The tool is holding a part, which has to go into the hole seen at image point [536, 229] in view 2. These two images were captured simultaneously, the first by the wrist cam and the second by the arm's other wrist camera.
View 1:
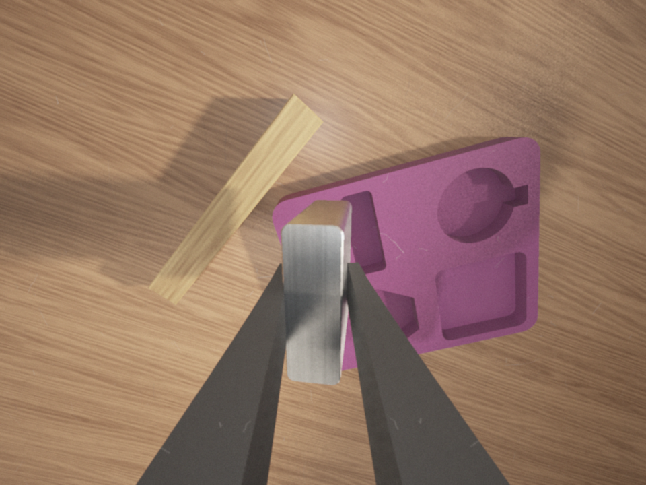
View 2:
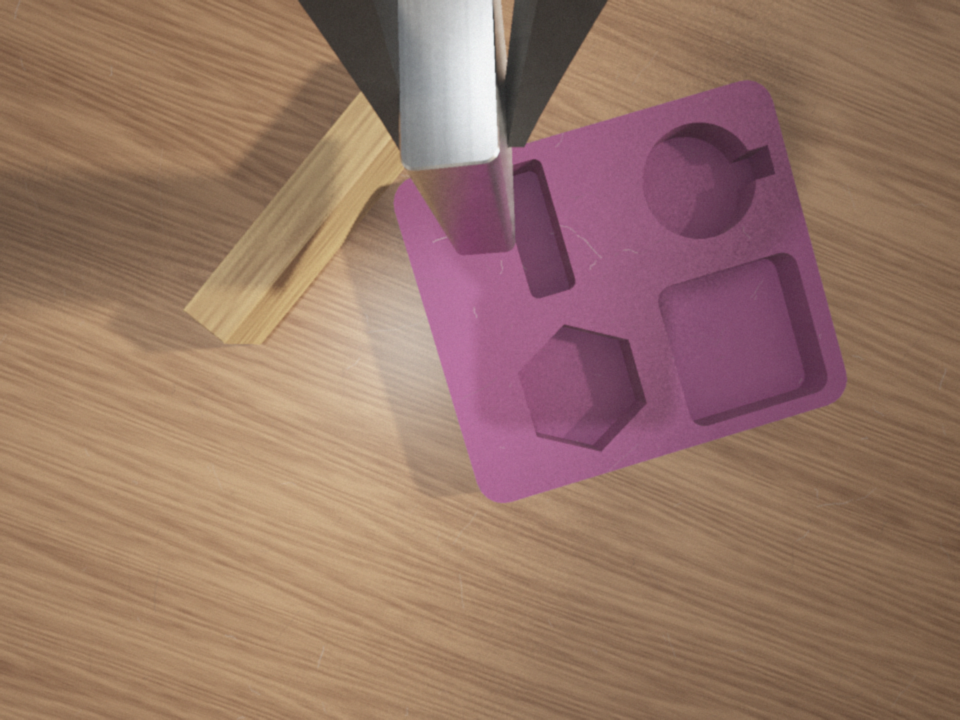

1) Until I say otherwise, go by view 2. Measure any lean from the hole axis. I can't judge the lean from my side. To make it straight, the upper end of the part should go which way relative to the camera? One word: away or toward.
toward
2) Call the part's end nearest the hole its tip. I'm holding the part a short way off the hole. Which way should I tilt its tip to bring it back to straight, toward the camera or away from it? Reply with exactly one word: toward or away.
away
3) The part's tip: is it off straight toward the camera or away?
Toward, by 2°.
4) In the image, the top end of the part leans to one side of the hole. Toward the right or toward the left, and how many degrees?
Toward the left, 10°
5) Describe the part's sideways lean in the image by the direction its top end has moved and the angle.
Left, 10°
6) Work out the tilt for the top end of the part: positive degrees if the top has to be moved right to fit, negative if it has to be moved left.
+10°
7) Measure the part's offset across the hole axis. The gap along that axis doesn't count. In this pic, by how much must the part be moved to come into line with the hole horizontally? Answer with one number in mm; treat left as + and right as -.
-20 mm
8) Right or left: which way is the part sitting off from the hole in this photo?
left
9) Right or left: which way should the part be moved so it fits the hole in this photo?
right
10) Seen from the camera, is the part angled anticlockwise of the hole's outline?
No
